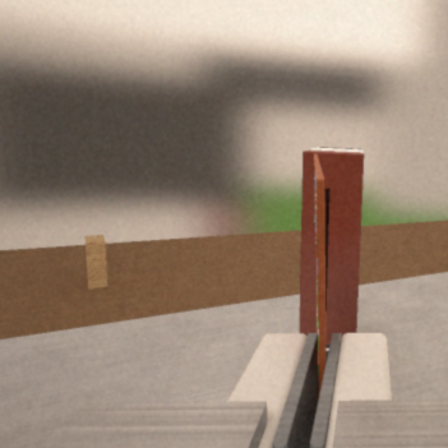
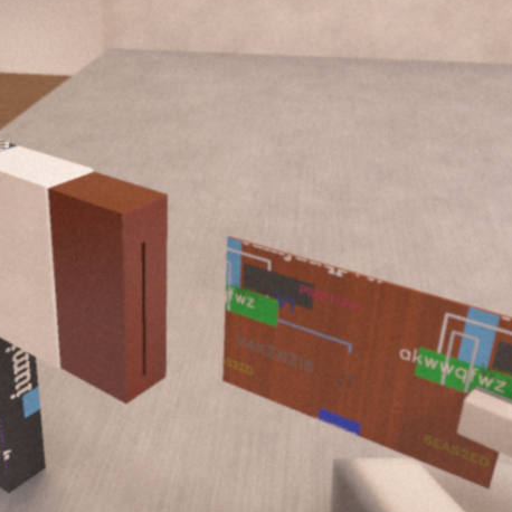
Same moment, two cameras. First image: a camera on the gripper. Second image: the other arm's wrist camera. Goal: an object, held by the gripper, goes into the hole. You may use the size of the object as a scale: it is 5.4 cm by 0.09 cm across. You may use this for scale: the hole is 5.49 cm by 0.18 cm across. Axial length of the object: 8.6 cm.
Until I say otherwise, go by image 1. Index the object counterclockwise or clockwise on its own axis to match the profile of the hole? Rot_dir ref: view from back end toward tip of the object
Clockwise
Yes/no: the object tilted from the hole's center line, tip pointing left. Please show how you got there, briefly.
Tip at [316, 243]
50 mm back along its center line: [319, 299]
If it were straight, that would be at [296, 298]
The difference has a component of 22.0 px right
At about 5.13 px/mm, that's 22.0 / 5.13 = 4.3 mm
Its back end leans asin(4.3 / 50) = 5° that way, so its tip points left
=> Yes
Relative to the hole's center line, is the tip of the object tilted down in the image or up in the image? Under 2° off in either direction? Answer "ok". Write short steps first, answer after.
Tip at [316, 243]
50 mm back along its center line: [319, 299]
If it were straight, that would be at [296, 298]
The difference has a component of 2.1 px down in the image
At about 4.86 px/mm, that's 2.1 / 4.86 = 0.4 mm
Its back end leans asin(0.4 / 50) = 0° that way
=> ok
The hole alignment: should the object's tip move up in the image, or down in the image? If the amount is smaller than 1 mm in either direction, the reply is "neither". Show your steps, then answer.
Tip at [316, 243], hole at [325, 259]
Gap along the axis ≈ 35.6 mm
Pushed straight in, it lands at [324, 223]
Its miss has a component of 36.0 px up in the image
Scale that way ≈ 2.55 px/mm
Offset = 36.0 / 2.55 = 14.1 mm
=> Down
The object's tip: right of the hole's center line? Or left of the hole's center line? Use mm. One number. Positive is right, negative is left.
-0.3
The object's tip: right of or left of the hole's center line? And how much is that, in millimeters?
Left, 0.3 mm
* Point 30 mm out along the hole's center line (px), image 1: [320, 282]
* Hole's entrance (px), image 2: [143, 312]
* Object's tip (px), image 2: [225, 312]
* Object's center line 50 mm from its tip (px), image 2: [376, 365]
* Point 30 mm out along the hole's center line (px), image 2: [211, 342]
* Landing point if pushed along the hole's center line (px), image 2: [141, 278]
